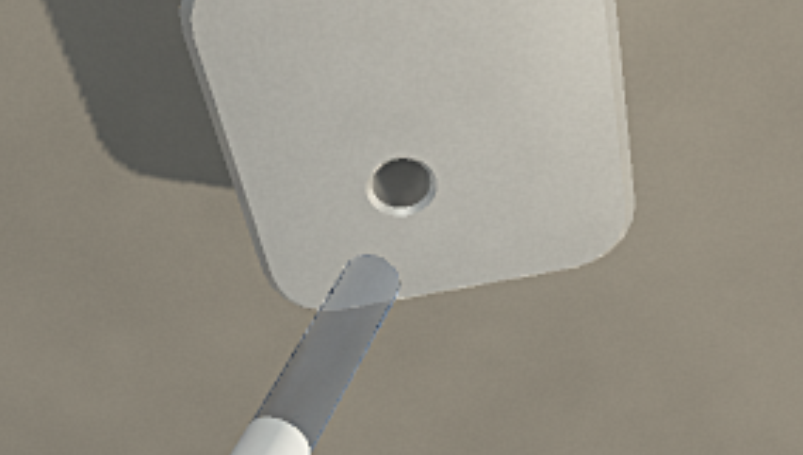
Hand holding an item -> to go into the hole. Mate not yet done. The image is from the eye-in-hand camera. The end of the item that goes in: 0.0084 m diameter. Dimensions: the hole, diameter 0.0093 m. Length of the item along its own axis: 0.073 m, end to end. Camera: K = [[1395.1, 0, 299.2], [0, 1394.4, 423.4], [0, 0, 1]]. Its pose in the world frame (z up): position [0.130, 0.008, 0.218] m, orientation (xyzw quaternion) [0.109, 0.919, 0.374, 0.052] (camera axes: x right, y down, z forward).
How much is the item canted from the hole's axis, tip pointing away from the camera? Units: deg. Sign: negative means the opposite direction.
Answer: 3
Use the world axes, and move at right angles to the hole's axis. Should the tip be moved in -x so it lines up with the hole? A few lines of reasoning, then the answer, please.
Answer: Move right ≈ 4.8 mm, along [-0.99, 0.15, 0.00]
Move away from the camera ≈ 6.1 mm, along [0.15, 0.99, 0.00]
x: 4.8 × -0.99 + 6.1 × 0.15 = -3.8 mm
Answer: yes
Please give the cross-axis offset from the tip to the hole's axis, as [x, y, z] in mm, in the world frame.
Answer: [-3.8, 6.8, 0.0]
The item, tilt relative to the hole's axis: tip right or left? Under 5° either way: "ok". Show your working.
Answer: Tip at (373, 276)
30 mm back along its center line: (295, 411)
If it were straight, that would be at (379, 426)
The difference has a component of 82.7 px left
At about 8.0 px/mm, that's 82.7 / 8.0 = 10.3 mm
Its rear end leans asin(10.3 / 30) = 20° that way, so its tip points right
Answer: right
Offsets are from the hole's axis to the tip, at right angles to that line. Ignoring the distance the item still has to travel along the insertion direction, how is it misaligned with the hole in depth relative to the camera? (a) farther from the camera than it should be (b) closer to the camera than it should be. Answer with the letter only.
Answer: b
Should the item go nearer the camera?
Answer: No
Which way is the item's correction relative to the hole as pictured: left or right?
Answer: Right
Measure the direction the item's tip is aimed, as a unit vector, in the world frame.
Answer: [-0.33, 0.10, -0.94]
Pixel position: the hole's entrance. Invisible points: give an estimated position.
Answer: (401, 187)
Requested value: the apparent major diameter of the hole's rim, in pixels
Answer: 59 px
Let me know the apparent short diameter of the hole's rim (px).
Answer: 49 px
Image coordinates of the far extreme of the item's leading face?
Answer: (374, 298)
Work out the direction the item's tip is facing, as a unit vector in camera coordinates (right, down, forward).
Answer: [0.36, -0.64, 0.68]
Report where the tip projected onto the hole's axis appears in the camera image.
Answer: (409, 308)
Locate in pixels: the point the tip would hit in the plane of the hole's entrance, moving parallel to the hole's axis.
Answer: (369, 156)
